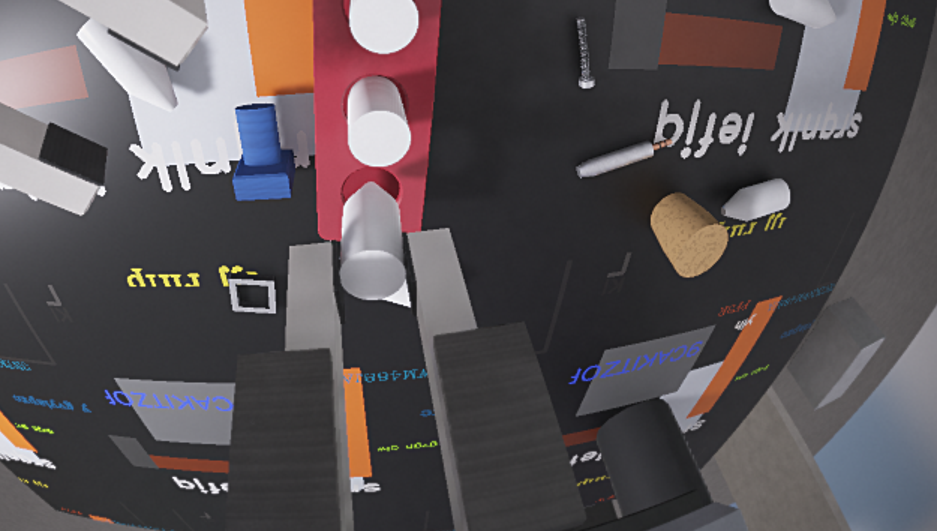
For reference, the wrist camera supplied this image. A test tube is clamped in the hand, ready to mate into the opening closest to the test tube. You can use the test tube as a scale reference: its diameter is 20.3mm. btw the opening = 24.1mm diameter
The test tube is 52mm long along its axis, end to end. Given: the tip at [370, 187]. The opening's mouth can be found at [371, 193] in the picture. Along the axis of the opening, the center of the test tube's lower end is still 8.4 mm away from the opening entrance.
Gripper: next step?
Move the test tube 8.3 mm away from the camera. Then push it straight in.
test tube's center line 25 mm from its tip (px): [371, 224]
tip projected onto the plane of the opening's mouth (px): [369, 176]
